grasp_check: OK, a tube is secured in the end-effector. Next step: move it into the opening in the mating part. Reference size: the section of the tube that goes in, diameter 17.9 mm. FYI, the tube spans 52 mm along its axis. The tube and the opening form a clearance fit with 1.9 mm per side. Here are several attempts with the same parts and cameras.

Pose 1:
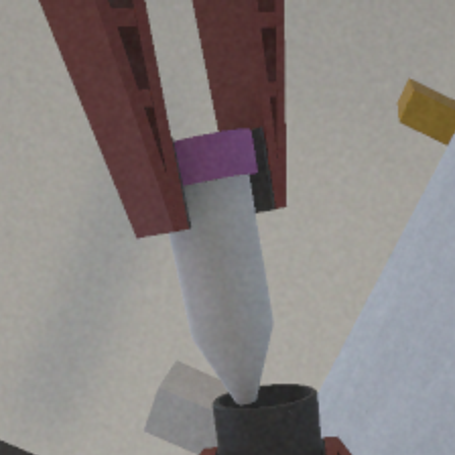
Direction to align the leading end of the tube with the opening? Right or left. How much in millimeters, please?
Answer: right, 4.2 mm
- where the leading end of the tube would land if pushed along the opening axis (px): (246, 402)
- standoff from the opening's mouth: 0.4 mm

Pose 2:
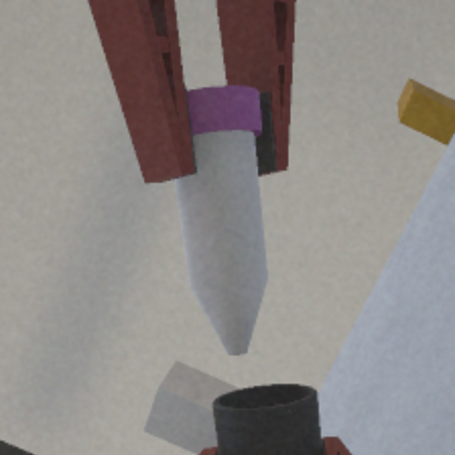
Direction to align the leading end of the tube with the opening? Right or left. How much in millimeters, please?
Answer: right, 5.1 mm
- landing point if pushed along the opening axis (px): (242, 393)
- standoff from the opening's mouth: 9.5 mm

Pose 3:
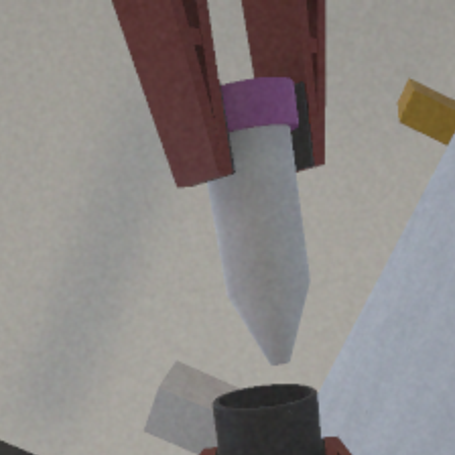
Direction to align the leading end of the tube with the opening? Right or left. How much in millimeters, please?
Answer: left, 4.3 mm
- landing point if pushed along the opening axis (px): (283, 397)
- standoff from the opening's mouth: 7.9 mm
